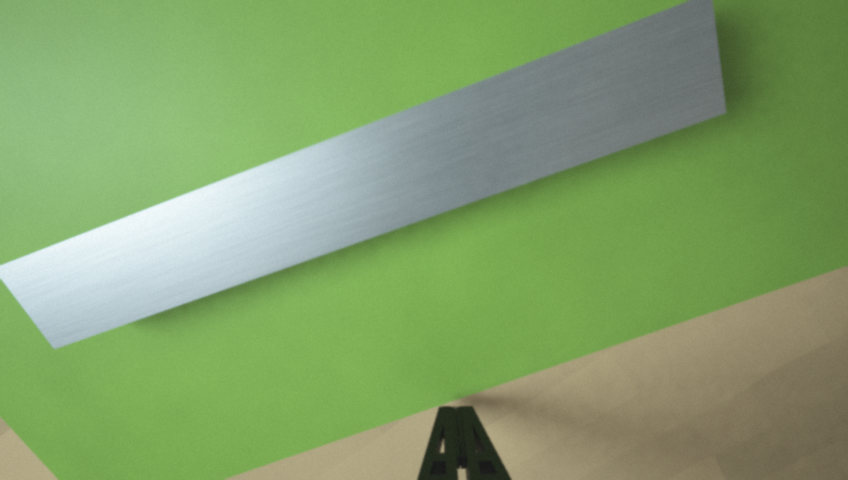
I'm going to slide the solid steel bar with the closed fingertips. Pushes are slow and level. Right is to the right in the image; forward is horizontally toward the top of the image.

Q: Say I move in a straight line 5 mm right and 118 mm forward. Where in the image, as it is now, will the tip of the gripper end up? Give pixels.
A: (485, 51)

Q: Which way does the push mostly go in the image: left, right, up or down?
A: up

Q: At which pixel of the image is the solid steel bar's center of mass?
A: (344, 188)

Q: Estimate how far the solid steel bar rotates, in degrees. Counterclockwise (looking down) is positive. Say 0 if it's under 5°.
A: 22
